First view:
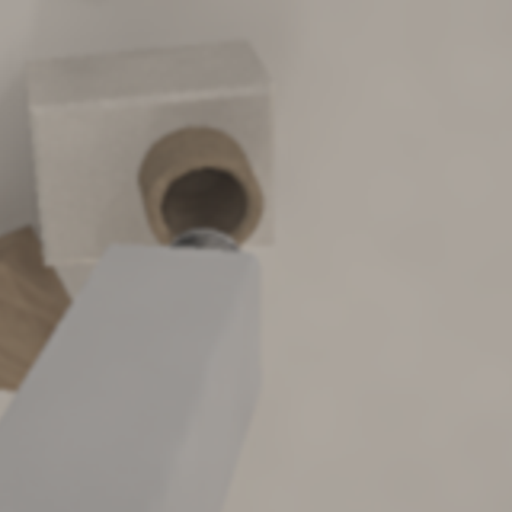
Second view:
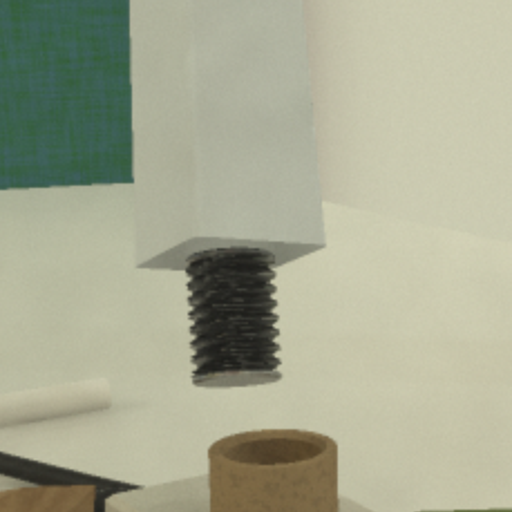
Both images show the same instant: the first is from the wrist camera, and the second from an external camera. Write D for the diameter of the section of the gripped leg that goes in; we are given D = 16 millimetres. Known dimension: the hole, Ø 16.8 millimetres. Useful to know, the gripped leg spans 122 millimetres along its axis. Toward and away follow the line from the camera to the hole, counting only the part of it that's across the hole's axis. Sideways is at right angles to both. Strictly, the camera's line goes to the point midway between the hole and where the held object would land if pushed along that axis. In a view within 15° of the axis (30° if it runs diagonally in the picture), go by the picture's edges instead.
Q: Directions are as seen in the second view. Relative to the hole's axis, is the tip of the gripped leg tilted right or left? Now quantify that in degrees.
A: Right, 2°
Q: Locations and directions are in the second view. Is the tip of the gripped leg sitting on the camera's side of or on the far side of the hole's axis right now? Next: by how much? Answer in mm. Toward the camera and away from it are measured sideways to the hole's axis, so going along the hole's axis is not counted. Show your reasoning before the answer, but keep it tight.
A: The second view: tip at [237, 382], hole at [273, 447]
The first view: tip at [206, 267], hole at [205, 208]
Let g be the gap along the axis, d the offset away from the second view's camera, and s the offset to the right in the second view
s ≈ -5.8 mm
In the second view it looks 11.4 mm out along the axis: 0.95 g + 0.3 d = 11.4
In the first view it looks 10.2 mm out along the axis: 0.5 g - 0.61 d - 0.62 s = 10.2
Solving: g = 12.2 mm, d = -0.8 mm
Final answer: Camera's side, 0.8 mm
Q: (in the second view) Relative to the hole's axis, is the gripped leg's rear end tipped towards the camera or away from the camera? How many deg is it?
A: Away, 21°
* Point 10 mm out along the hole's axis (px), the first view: [214, 234]
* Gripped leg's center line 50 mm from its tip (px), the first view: [143, 404]
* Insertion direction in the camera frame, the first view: [0.00, -0.40, 0.91]
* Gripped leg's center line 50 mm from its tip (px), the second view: [220, 102]
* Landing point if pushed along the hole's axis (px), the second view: [239, 450]
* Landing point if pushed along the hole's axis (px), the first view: [195, 234]
